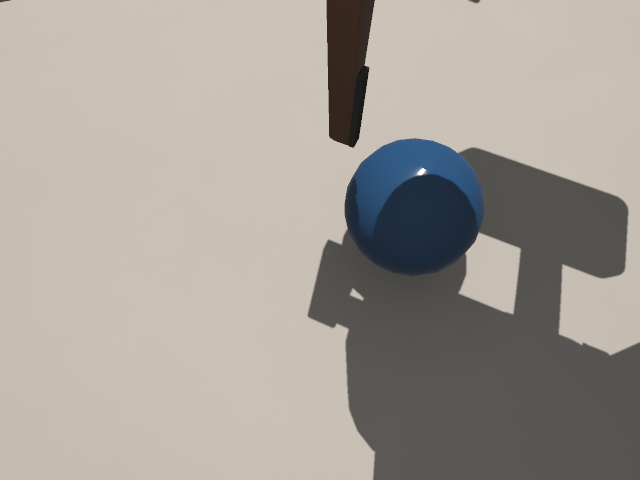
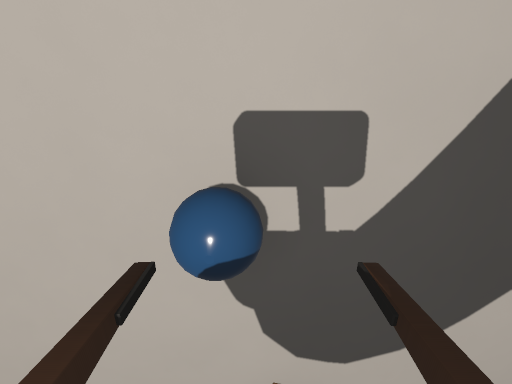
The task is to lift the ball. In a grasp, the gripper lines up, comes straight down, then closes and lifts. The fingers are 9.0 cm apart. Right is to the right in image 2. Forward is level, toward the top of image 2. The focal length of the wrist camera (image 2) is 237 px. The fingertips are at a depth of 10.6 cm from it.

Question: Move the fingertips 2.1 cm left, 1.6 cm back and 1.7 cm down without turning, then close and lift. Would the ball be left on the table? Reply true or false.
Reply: true

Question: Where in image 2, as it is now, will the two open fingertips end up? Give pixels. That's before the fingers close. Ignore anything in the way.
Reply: (132, 270) and (300, 270)

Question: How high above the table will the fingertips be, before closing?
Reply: 3.3 cm
